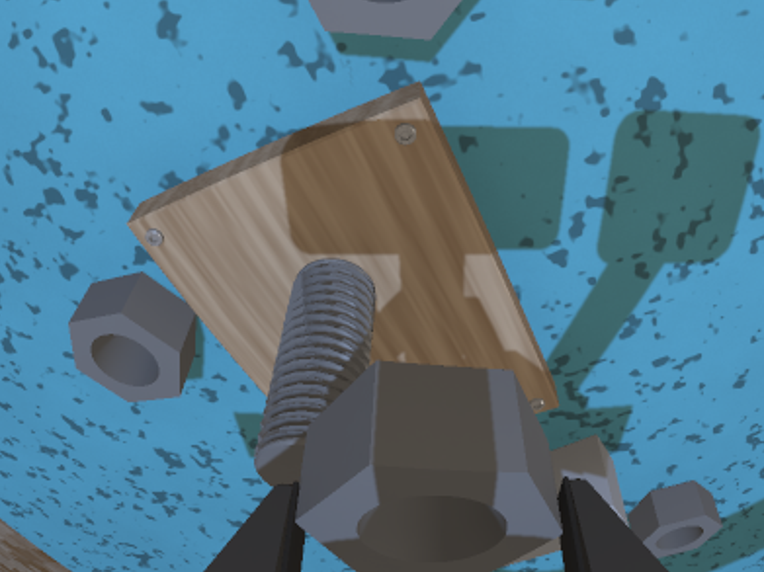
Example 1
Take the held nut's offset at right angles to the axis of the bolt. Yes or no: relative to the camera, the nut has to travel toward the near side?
No
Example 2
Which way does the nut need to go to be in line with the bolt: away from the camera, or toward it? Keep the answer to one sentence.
It needs to go away from the camera.
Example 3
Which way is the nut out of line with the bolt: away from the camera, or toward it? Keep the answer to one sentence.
It is out of line toward the camera.
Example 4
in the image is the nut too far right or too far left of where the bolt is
too far right
